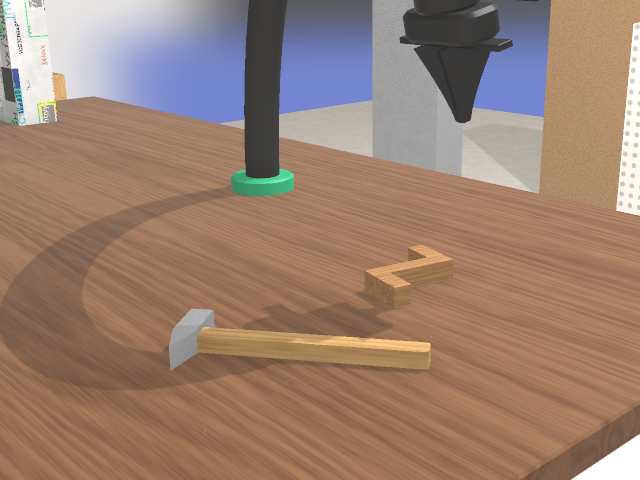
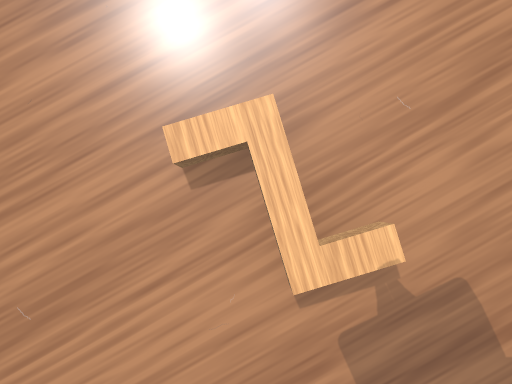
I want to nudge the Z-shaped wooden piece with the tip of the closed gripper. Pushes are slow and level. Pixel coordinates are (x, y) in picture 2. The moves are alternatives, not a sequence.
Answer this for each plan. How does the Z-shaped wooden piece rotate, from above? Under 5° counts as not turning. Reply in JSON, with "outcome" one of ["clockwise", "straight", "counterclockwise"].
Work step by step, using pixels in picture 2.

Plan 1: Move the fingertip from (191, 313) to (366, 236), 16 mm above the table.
Center of mass: (281, 194)
Looking along the push, its line passes 35 mm right of the center of mass.
Pushing on the right turns it counterclockwise.
Answer: {"outcome": "counterclockwise"}

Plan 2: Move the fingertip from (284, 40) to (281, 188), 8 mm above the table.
Center of mass: (281, 194)
The line of the push goes through the center of mass.
The fingertip meets that side 72° from head-on, so it slides along it, and the force ends up right of the center of mass.
That turns it counterclockwise.
Answer: {"outcome": "counterclockwise"}
